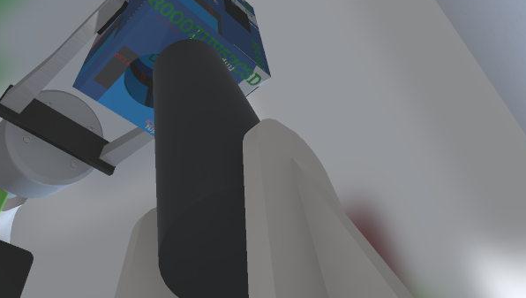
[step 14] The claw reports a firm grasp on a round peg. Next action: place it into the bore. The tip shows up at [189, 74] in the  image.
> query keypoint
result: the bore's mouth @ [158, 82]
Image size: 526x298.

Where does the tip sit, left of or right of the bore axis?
Right
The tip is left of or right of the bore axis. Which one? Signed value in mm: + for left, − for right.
-11.2
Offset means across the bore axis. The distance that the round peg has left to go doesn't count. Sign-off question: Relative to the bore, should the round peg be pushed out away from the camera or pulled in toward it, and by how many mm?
Out away from the camera, 8.7 mm
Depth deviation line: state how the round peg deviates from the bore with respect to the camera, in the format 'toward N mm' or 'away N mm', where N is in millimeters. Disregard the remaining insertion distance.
toward 8.7 mm
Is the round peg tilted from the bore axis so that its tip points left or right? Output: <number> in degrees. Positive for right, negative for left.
-6
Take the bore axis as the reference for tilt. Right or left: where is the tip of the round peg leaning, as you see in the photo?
left
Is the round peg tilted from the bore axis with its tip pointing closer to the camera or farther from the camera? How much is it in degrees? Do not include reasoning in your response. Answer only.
Farther, 16 degrees
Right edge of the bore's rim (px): [192, 86]
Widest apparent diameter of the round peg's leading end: 72 px
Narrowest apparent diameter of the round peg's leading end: 67 px
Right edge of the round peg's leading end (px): [224, 77]
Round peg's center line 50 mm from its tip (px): [211, 149]
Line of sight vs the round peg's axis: 22 degrees
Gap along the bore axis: 4.0 mm
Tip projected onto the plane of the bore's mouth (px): [189, 68]
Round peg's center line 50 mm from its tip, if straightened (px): [182, 189]
